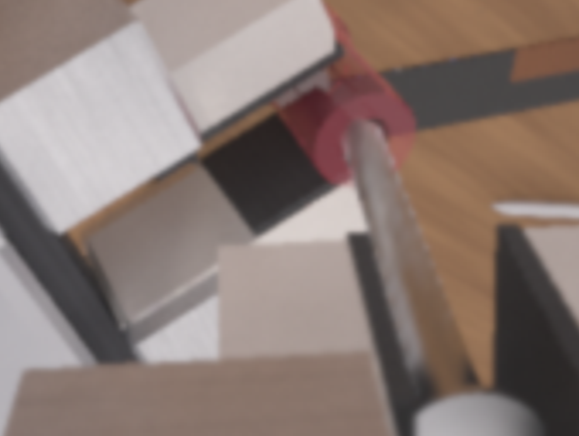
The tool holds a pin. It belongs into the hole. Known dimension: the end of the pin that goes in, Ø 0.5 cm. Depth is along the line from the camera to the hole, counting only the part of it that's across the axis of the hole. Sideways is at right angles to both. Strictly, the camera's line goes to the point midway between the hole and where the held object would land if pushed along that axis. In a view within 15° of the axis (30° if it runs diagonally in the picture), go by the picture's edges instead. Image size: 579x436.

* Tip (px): (354, 118)
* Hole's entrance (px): (366, 142)
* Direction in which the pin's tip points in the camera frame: [0.02, -0.34, 0.94]
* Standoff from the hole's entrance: 1.4 mm
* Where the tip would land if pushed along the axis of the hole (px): (350, 113)
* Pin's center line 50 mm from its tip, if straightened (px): (576, 388)

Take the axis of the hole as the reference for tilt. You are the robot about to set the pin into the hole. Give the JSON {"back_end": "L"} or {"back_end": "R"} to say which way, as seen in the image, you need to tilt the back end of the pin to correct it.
{"back_end": "R"}

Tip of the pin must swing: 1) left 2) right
1

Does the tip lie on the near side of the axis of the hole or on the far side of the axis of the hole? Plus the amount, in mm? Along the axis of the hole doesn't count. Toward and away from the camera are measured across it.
Near side, 5.3 mm

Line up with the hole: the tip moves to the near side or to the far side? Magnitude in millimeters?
Far side, 5.3 mm

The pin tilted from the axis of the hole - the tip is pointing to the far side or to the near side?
Far side

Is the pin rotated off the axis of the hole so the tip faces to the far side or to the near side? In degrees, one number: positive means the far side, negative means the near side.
+17.4
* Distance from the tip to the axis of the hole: 5.3 mm
